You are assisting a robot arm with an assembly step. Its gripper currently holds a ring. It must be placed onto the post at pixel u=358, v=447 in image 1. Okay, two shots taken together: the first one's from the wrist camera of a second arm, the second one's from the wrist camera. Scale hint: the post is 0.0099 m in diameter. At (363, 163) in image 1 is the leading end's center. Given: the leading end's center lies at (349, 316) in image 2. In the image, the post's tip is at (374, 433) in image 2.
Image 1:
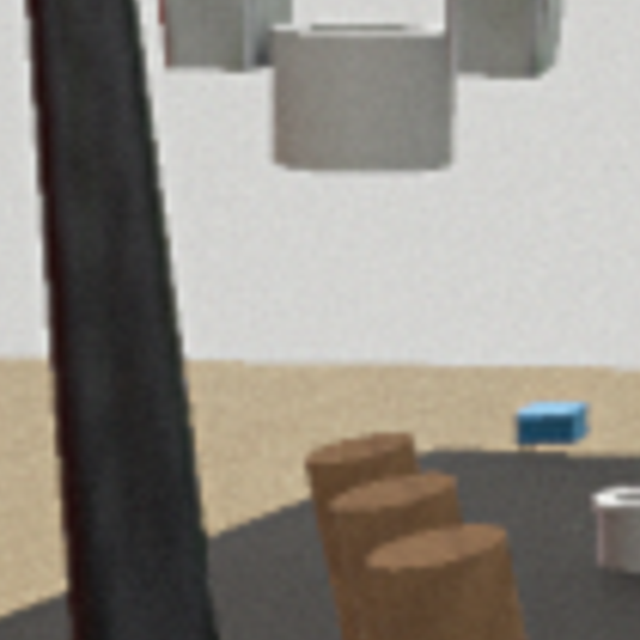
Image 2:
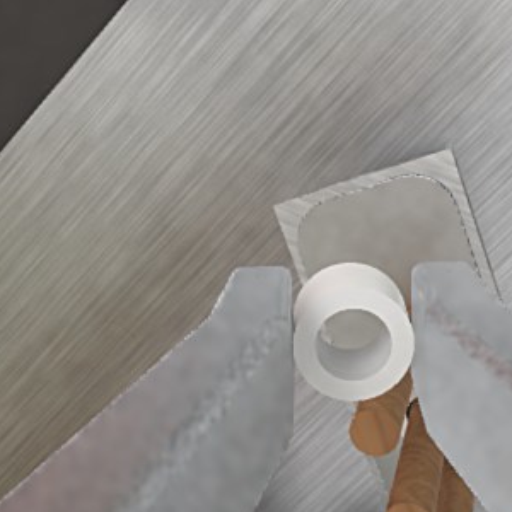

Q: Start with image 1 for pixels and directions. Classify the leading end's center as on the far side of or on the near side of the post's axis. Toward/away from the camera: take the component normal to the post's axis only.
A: far side

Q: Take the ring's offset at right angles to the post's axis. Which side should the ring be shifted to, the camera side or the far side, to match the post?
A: The camera side, 31.1 mm.

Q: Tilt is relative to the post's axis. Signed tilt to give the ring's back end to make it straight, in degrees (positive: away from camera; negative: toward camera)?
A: +3°

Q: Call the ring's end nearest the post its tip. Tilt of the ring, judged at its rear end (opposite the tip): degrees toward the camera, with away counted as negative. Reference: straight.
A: 3°

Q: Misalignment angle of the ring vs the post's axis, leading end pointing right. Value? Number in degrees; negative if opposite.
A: -11

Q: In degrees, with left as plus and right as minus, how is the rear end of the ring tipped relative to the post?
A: -11°
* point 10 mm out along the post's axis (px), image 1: (335, 337)
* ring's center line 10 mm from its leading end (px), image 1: (362, 62)
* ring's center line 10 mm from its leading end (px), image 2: (352, 337)
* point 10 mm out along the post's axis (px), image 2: (367, 456)
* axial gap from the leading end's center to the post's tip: 22.1 mm
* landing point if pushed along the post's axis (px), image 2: (368, 277)
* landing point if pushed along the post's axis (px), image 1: (406, 377)
